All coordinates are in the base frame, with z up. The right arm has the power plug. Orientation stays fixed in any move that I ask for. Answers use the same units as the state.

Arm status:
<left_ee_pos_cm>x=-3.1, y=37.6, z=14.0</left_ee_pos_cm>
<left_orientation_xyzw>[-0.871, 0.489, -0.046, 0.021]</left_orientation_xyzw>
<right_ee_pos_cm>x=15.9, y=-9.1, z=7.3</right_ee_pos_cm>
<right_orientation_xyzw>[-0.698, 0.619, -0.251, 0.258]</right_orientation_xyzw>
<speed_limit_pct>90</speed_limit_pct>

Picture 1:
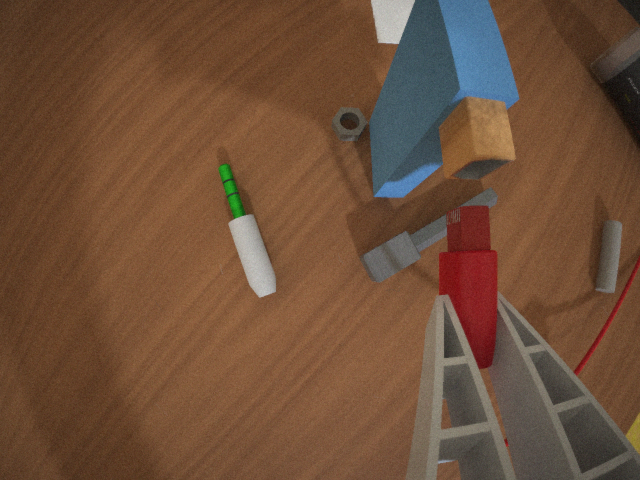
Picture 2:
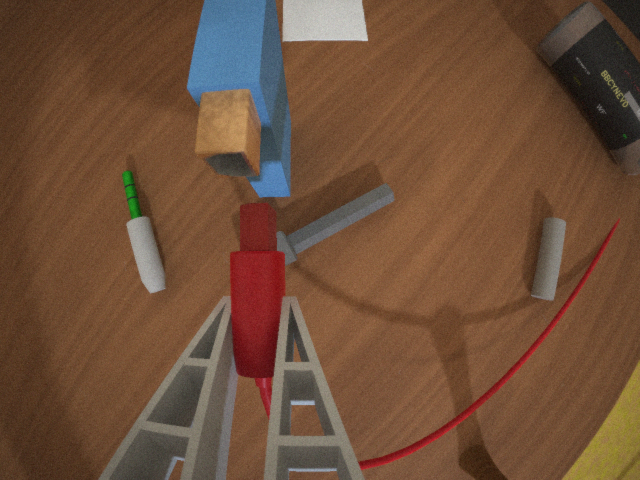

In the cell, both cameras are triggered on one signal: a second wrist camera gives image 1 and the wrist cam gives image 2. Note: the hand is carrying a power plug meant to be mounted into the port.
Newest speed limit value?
90%
